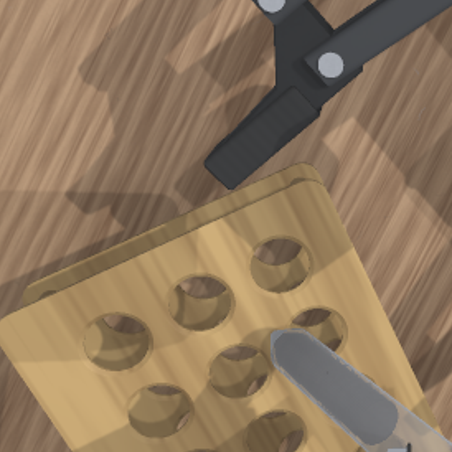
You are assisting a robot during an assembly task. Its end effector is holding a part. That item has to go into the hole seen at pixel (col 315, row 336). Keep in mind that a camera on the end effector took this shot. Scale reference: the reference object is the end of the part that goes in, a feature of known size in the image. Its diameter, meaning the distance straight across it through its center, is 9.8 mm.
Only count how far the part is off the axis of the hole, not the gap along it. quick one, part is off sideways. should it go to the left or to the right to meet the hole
to the right

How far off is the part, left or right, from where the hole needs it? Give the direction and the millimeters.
8.7 mm left

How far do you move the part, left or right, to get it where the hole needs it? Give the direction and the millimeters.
8.7 mm right

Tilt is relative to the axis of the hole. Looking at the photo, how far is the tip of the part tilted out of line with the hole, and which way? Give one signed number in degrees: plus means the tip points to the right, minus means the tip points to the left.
-21.4°

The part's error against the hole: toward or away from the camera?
Toward

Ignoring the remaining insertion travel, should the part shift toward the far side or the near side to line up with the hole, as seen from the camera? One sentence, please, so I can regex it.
It should shift toward the far side.

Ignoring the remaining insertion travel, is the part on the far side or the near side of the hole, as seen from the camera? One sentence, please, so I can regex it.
It is on the near side.

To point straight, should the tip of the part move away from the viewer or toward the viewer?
away

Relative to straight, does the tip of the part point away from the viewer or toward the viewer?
toward

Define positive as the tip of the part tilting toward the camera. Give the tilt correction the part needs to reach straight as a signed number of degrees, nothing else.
-3.2
